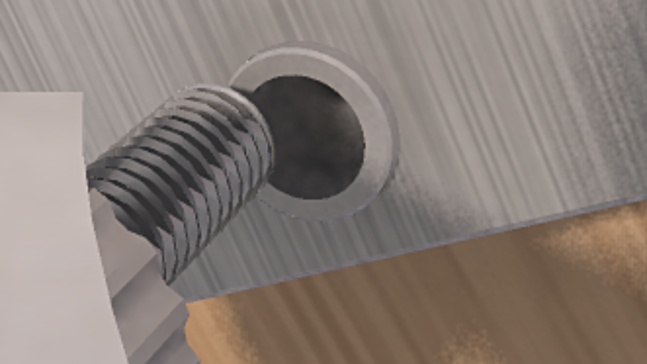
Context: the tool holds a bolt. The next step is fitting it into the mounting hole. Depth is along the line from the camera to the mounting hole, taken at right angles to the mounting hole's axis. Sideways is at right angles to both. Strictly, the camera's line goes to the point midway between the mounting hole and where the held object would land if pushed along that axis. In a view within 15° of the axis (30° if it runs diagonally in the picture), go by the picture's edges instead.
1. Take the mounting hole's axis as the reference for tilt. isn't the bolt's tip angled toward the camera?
yes
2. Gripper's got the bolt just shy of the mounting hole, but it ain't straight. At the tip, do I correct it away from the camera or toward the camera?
Away
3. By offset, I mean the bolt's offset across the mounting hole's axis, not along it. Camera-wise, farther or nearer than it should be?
Farther
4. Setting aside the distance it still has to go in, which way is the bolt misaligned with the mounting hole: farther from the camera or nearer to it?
Farther
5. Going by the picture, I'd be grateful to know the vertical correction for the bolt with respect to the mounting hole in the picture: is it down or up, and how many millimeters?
Down, 5.0 mm
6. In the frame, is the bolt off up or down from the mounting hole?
up
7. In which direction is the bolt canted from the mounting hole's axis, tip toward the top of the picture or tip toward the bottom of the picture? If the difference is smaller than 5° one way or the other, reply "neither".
neither
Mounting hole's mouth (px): (301, 138)
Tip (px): (220, 139)
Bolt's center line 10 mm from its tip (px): (166, 189)
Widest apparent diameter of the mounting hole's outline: 135 px
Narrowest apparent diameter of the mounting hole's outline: 113 px
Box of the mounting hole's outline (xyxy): [240, 75, 365, 199]
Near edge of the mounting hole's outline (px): (345, 99)
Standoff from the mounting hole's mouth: 3.8 mm
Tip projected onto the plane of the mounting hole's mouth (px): (237, 123)
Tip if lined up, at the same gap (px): (285, 154)
